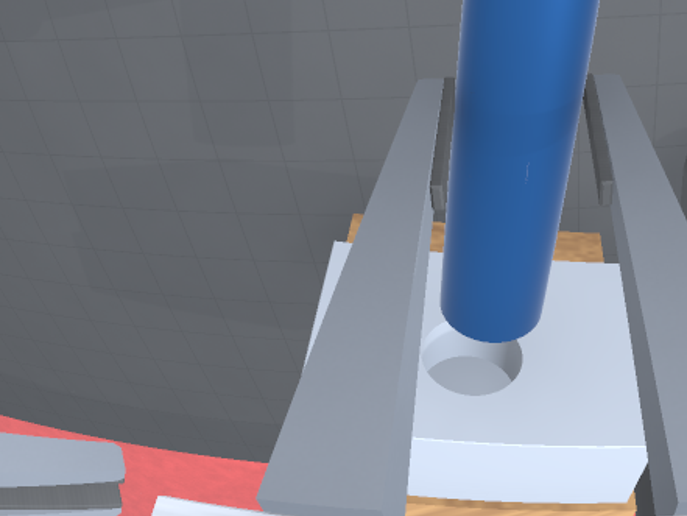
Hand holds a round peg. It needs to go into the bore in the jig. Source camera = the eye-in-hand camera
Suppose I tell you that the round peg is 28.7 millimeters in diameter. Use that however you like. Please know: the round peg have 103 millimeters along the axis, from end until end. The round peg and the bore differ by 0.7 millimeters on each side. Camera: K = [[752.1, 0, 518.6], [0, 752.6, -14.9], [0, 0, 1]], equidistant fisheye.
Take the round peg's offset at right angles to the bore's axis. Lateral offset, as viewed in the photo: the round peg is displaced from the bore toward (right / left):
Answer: Right
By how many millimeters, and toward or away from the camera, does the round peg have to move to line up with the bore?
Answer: 2.8 mm toward the camera.
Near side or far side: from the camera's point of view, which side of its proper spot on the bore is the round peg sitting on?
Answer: Far side
